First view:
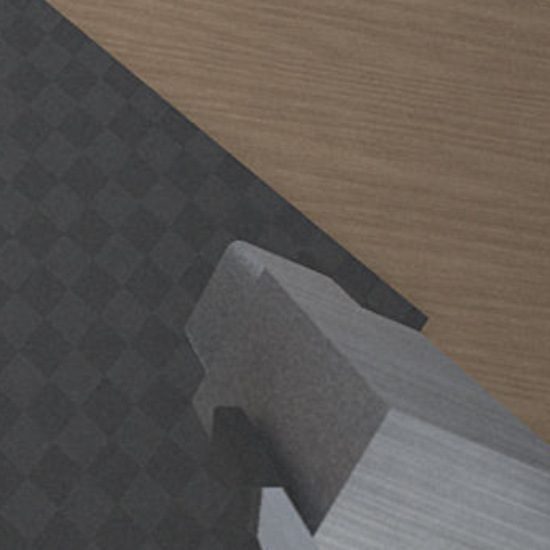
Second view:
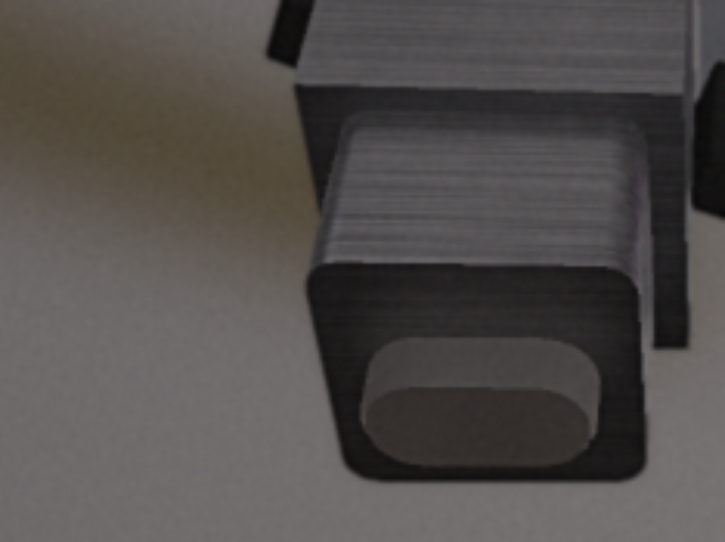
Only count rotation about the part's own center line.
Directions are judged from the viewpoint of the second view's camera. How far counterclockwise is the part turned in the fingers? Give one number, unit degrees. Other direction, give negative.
22
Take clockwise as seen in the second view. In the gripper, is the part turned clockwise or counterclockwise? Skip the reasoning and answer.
Counterclockwise
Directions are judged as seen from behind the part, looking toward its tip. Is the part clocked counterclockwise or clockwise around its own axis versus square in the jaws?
Clockwise
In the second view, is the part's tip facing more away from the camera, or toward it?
Toward
